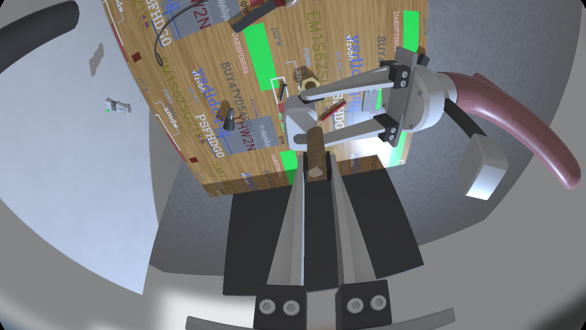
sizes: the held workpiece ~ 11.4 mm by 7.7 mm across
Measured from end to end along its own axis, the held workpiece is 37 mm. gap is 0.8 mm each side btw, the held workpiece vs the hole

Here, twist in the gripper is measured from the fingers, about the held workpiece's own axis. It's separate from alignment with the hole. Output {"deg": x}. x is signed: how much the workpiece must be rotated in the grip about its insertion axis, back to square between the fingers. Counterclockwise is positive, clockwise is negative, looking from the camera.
{"deg": -28}

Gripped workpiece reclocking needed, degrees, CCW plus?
-28°

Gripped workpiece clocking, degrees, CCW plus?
+28°

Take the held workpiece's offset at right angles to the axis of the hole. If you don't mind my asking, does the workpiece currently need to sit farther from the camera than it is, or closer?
farther

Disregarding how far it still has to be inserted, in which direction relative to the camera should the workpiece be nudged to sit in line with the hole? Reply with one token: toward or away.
away

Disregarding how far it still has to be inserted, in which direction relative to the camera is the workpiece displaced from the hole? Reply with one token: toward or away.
toward

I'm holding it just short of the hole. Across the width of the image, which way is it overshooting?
To the right.

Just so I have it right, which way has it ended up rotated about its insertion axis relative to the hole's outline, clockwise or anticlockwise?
Anticlockwise
